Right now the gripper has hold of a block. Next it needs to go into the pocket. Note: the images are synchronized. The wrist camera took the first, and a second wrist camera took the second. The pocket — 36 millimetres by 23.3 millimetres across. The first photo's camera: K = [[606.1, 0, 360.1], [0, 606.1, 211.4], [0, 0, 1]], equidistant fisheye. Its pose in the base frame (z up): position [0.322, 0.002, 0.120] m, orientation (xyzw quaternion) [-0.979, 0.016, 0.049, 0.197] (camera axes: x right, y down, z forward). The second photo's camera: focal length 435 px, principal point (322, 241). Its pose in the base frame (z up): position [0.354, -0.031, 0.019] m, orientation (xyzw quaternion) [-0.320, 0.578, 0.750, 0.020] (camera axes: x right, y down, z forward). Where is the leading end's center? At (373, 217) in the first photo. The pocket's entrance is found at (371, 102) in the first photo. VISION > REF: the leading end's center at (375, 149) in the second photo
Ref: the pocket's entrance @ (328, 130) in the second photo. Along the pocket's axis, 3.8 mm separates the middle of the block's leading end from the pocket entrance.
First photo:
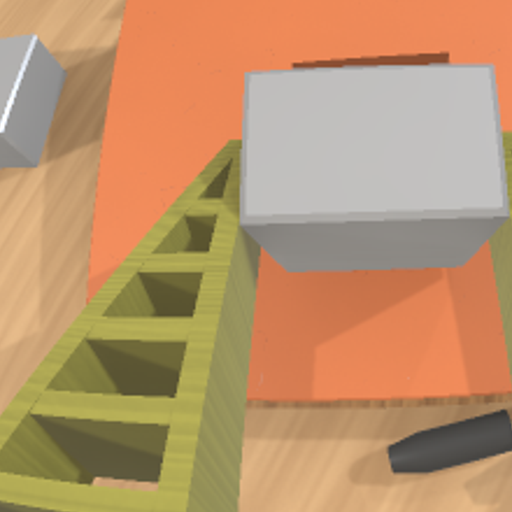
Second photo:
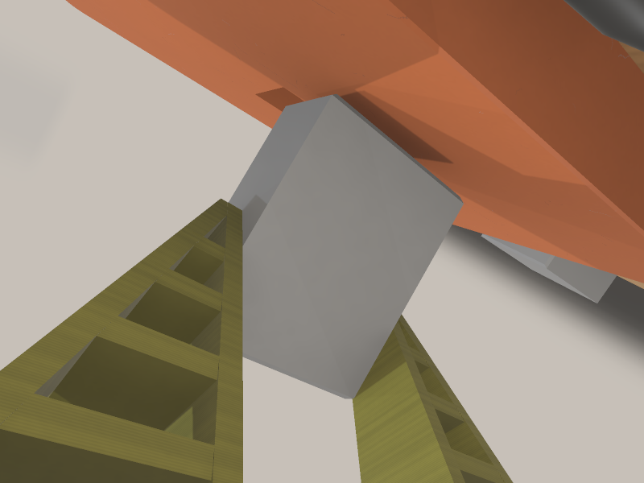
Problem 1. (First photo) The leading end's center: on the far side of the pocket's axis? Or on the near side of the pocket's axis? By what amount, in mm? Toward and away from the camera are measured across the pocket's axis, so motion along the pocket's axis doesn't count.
near side, 26.8 mm

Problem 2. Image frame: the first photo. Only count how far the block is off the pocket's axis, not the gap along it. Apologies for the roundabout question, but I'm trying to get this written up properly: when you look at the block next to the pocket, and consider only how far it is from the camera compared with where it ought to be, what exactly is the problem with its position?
It's too close to the camera

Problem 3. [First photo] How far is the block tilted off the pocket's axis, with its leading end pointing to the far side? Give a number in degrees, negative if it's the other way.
+4

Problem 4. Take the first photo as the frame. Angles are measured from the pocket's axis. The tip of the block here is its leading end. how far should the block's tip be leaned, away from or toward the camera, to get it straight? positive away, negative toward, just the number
-4°
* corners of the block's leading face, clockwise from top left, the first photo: (292, 172), (450, 167), (456, 262), (292, 267)
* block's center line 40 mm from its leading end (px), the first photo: (372, 149)
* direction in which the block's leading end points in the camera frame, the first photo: [0.02, 0.24, 0.97]
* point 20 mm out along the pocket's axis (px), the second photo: (291, 201)
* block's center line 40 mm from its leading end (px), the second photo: (272, 327)
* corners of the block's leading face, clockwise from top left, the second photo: (293, 104), (336, 93), (459, 196), (401, 188)
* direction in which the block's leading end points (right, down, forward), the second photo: [0.50, -0.86, 0.05]
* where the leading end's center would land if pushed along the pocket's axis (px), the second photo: (384, 132)
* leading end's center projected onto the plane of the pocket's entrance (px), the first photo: (374, 222)

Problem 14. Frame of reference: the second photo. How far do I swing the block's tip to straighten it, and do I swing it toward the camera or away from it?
4°, toward the camera

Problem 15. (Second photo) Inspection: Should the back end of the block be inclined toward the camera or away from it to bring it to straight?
The back end should be inclined 4° away from the camera.
